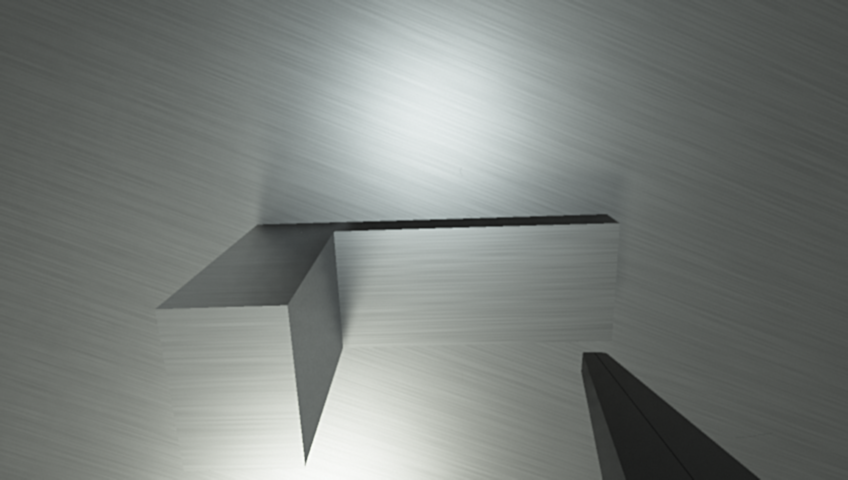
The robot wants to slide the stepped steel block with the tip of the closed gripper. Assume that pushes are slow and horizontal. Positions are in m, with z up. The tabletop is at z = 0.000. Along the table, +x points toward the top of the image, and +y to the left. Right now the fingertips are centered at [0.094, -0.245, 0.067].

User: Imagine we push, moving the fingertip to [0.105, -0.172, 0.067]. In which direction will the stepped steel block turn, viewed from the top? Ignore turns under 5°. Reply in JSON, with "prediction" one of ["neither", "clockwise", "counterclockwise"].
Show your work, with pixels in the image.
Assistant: The push goes from [591, 358] to [268, 314].
In the image, it goes mostly left.
The center of mass is at [356, 306]. Projected to the push's height, it's at [334, 375].
The push's line passes above the center of mass.
Pushing left, above the center of mass, turns it counterclockwise.
Answer: {"prediction": "counterclockwise"}

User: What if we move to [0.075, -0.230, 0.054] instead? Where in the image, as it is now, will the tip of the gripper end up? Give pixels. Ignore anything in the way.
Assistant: [512, 400]

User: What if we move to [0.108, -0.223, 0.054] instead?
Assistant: [488, 281]
